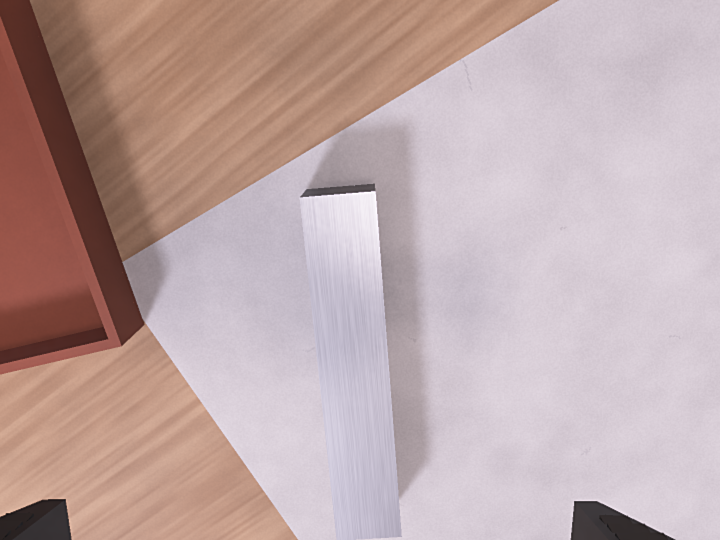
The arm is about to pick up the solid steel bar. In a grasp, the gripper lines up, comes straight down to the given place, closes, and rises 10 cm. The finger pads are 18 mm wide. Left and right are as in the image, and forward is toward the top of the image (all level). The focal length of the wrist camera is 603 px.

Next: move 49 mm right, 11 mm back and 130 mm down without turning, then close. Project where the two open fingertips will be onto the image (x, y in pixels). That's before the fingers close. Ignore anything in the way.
(344, 346) and (584, 345)

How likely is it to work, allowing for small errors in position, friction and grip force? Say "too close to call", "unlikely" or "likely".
unlikely
